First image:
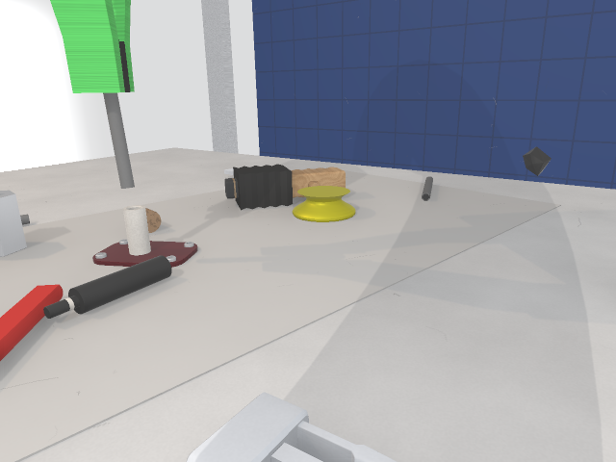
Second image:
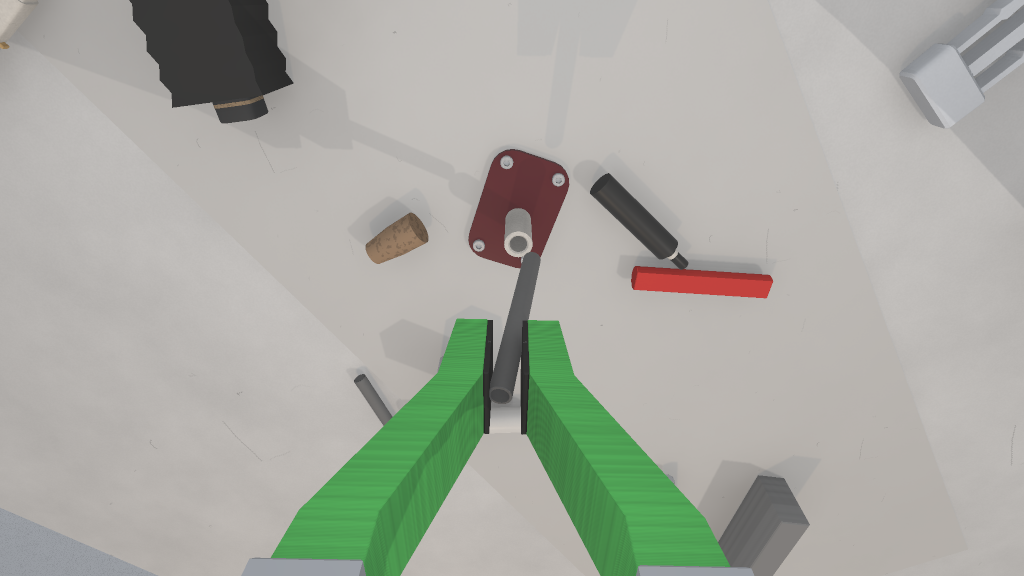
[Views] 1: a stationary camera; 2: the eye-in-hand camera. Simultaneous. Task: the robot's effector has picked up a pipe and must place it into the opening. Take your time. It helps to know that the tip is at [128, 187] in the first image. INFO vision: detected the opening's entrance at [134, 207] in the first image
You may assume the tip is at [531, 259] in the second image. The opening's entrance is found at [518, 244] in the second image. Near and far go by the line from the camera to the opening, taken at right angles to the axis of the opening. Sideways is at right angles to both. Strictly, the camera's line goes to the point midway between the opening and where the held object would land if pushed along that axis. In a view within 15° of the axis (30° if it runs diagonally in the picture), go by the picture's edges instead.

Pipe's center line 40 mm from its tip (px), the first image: [112, 104]
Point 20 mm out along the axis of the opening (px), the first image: [129, 168]
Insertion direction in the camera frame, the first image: [0.02, 0.95, 0.30]
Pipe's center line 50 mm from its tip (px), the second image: [509, 353]
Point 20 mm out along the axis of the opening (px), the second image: [518, 269]
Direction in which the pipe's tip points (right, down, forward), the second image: [0.15, -0.57, 0.81]
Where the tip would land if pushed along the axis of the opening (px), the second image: [531, 246]
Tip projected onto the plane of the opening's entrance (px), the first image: [131, 210]

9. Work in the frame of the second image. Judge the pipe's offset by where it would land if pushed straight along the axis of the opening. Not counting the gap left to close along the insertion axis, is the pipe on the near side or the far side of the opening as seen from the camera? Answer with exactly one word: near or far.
far

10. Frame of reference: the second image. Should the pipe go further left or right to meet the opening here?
left

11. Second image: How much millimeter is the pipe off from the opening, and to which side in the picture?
4.8 mm to the right

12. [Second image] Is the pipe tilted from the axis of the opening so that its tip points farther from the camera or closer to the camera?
Closer

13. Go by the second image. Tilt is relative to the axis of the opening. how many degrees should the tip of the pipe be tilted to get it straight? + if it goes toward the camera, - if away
-4°
